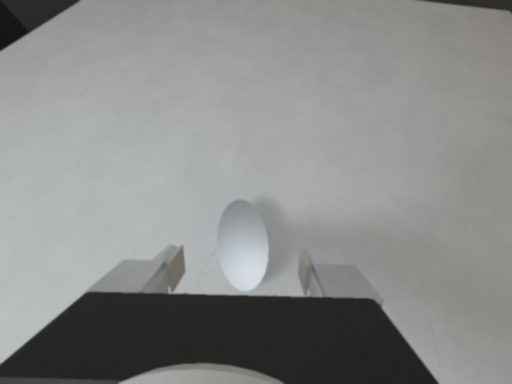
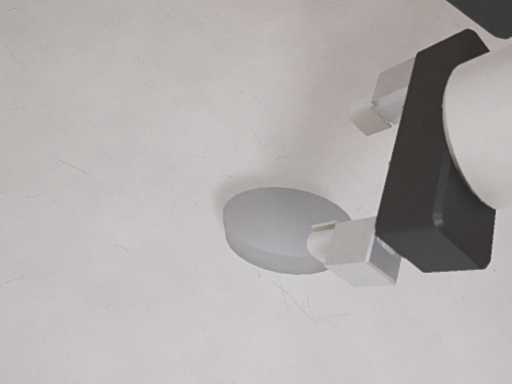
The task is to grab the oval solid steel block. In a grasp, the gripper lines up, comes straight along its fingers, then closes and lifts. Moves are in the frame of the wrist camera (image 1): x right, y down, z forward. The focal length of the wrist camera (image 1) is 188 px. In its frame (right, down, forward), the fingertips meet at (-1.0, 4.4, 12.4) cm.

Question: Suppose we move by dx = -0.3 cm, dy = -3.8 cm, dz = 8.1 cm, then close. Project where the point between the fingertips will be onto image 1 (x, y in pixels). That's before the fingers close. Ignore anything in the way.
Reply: (244, 198)

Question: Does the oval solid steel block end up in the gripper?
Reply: No
